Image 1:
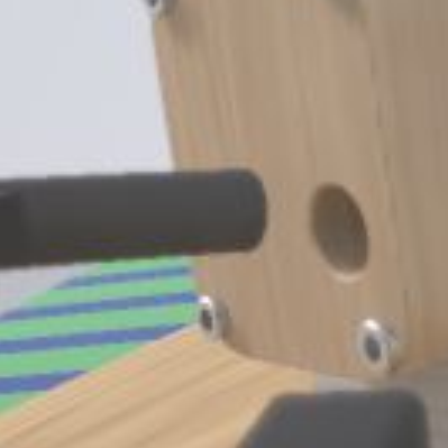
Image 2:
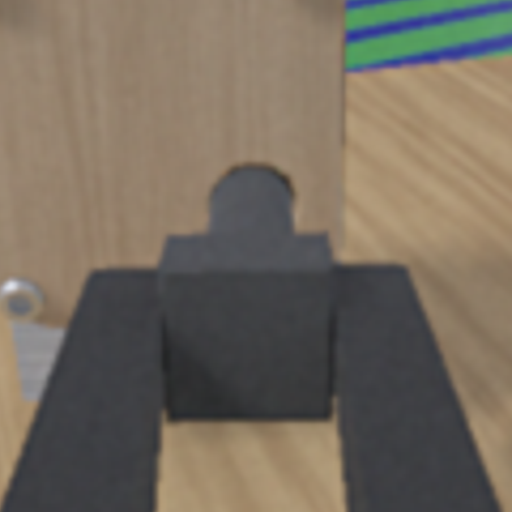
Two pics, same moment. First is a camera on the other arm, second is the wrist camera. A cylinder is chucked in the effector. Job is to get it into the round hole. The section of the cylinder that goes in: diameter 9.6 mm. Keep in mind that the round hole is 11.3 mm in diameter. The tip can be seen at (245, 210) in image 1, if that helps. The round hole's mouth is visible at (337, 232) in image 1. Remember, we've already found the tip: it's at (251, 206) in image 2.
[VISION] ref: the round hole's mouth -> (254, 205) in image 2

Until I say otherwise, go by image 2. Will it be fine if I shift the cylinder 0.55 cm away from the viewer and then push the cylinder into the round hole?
Not yet. Swing the cylinder's back end 11° away from the viewer, pivoting on its tip. Then make that move, and slide it straight in.
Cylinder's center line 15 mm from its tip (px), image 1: (130, 216)
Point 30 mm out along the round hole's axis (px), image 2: (256, 327)
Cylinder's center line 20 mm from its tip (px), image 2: (250, 258)
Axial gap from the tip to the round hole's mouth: 1.20 cm
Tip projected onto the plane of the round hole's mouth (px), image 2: (251, 166)
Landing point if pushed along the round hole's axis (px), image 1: (329, 187)
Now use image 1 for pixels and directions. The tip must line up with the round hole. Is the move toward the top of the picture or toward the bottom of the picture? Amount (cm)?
0.54 cm down
